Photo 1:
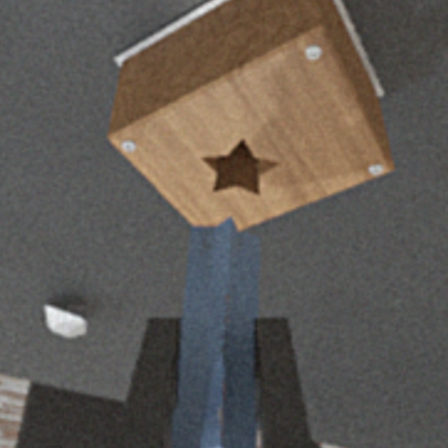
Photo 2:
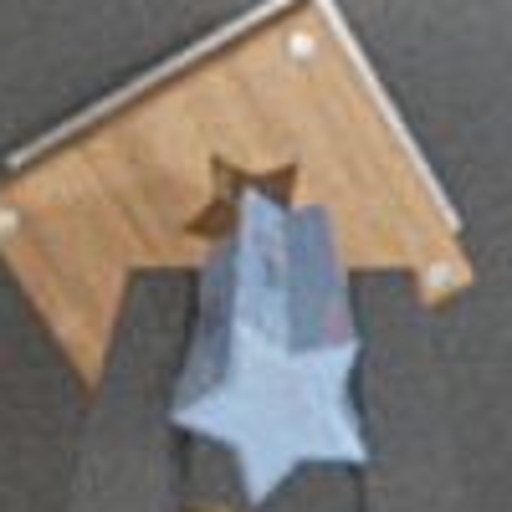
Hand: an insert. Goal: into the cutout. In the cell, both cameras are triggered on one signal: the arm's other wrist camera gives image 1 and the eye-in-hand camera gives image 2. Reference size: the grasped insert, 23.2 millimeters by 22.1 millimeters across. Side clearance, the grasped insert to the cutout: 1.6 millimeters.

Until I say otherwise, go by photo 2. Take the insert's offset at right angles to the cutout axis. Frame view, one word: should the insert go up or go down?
down
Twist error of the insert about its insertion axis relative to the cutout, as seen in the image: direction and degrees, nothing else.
clockwise 8°
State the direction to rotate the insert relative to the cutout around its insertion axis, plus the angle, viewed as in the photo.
counterclockwise, 8°
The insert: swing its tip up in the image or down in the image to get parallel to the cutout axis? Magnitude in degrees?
up, 2°
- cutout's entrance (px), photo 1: [238, 170]
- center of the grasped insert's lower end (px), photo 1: [223, 235]
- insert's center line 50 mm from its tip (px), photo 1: [215, 369]
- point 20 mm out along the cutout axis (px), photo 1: [239, 210]
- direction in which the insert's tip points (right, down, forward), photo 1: [0.03, -0.83, 0.55]
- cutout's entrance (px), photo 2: [250, 215]
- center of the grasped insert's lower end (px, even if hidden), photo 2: [272, 245]
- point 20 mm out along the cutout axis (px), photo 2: [245, 243]
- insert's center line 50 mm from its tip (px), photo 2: [274, 336]
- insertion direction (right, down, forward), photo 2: [0.00, -0.25, 0.97]
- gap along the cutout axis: 29.4 mm
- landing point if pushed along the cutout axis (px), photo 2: [276, 204]
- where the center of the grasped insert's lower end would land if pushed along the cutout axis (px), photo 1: [224, 174]
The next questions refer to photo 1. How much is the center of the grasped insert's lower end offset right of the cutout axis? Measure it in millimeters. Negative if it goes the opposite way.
-5.3
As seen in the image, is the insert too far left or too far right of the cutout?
Too far left
